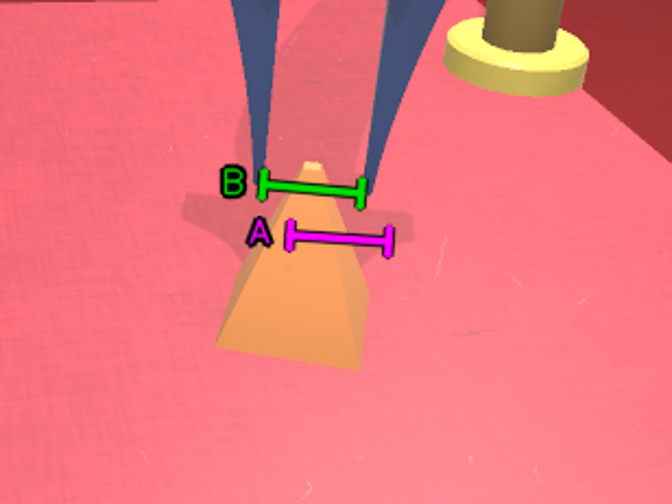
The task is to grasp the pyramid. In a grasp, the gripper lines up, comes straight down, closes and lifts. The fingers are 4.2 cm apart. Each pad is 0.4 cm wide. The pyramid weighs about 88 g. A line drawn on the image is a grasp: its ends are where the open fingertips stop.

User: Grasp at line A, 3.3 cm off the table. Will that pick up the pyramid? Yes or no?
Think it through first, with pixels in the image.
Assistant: Open fingertips: [290, 235] and [388, 241]
Way in: a finger hits the pyramid at [286, 199].
Answer: No
